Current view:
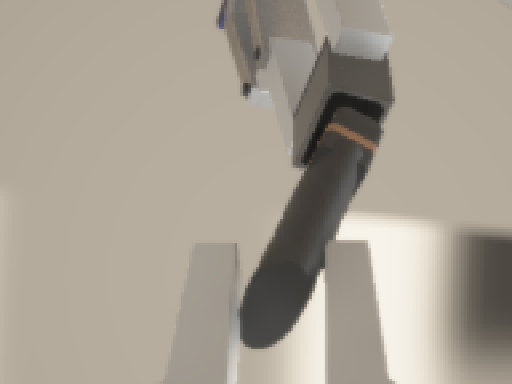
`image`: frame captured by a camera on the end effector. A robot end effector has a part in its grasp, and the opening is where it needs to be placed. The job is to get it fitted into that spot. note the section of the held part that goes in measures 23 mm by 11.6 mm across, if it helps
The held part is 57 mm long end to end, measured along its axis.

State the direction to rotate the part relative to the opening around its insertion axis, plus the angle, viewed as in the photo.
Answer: counterclockwise, 3°
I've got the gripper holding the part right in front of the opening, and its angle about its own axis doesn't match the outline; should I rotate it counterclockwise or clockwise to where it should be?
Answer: Rotate it 3° counterclockwise.
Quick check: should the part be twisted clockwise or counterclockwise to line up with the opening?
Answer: counterclockwise
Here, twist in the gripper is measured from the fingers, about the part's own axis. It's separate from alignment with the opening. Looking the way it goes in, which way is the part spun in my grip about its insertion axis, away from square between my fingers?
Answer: Clockwise
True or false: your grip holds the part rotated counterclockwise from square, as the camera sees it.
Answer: False
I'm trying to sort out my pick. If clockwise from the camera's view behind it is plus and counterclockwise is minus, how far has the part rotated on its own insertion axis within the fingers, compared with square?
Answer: 24°
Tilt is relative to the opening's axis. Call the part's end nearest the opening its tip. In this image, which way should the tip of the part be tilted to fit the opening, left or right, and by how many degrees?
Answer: Left, 15 degrees
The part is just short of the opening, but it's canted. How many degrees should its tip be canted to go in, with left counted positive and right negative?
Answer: +15°
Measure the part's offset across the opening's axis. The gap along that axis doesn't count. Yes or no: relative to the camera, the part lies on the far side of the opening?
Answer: No
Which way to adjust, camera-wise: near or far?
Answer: Far.
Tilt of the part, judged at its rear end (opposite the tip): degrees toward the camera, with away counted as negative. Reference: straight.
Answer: 8°
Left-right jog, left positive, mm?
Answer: 1 mm
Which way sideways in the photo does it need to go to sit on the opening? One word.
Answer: left
